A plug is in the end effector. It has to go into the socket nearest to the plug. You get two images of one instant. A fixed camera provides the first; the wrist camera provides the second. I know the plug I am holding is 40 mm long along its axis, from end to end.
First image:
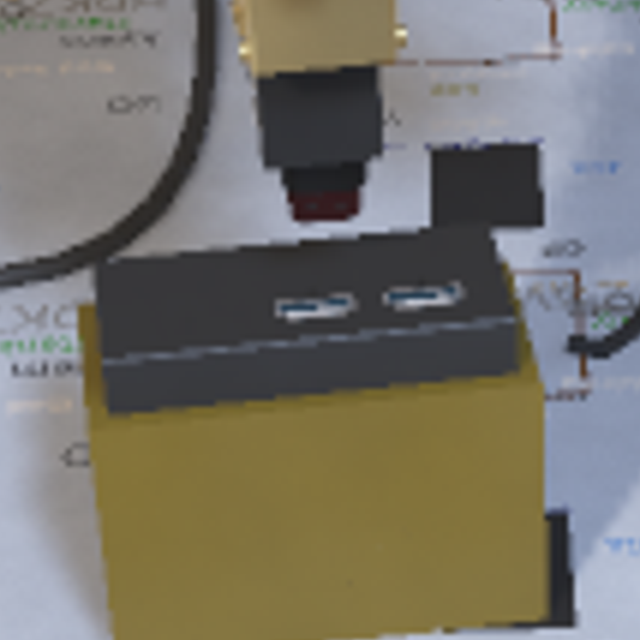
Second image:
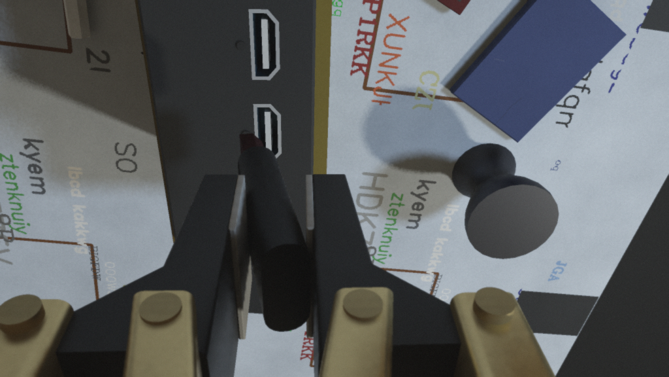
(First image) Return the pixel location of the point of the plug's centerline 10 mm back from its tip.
(324, 176)

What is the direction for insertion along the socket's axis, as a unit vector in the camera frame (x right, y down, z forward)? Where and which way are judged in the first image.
[0.02, 0.80, 0.61]

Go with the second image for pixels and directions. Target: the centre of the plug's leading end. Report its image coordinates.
(252, 163)

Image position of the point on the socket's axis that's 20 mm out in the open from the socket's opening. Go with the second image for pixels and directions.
(263, 176)

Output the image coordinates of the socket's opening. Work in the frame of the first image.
(315, 308)

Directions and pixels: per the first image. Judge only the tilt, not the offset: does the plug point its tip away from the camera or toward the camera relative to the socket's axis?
Away

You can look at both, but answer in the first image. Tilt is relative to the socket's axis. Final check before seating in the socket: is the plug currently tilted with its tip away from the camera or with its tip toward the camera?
It is tilted with its tip 11° away from the camera.

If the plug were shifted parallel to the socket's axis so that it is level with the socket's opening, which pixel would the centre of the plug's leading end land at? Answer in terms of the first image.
(331, 300)

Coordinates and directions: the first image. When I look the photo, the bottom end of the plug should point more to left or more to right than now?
right

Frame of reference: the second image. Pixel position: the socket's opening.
(267, 134)

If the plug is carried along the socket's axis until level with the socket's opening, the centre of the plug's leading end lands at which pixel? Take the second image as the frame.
(258, 121)

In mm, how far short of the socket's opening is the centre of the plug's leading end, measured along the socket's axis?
20.2 mm

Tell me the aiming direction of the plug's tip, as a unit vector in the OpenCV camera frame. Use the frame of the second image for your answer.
[-0.25, -0.51, 0.82]

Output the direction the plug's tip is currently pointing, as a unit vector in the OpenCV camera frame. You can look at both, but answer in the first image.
[-0.04, 0.66, 0.75]

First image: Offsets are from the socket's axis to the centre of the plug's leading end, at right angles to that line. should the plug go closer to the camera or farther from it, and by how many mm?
closer to the camera, 2.4 mm

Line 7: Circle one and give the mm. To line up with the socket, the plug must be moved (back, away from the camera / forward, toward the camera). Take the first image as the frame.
Forward, toward the camera, 2.4 mm

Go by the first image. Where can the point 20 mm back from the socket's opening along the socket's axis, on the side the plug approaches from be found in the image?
(309, 223)

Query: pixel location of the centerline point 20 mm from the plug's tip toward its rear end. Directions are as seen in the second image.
(266, 215)

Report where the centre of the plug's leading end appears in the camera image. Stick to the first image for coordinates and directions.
(325, 214)
